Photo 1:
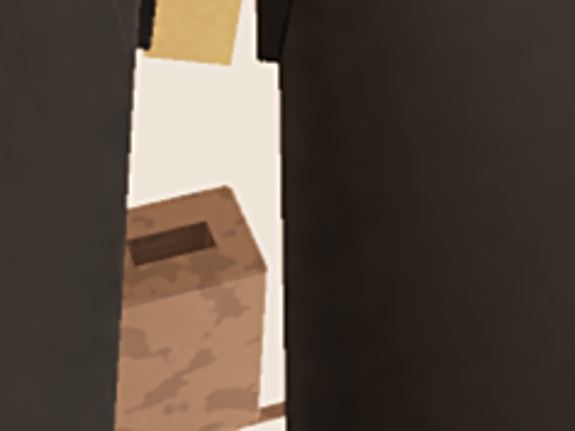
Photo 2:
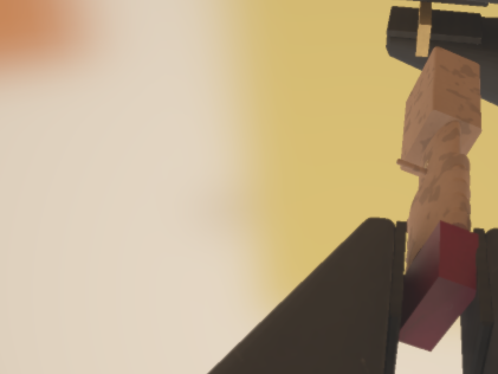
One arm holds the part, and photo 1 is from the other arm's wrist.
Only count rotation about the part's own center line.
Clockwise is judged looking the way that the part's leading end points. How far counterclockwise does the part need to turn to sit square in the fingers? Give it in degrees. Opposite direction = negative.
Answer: 19

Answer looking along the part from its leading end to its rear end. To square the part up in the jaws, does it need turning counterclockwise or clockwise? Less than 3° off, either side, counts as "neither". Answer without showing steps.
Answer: clockwise

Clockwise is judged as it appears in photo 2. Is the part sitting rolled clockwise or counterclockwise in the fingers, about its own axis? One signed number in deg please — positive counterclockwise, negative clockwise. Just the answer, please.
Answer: -19

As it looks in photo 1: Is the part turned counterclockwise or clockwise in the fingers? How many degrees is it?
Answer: counterclockwise, 19°
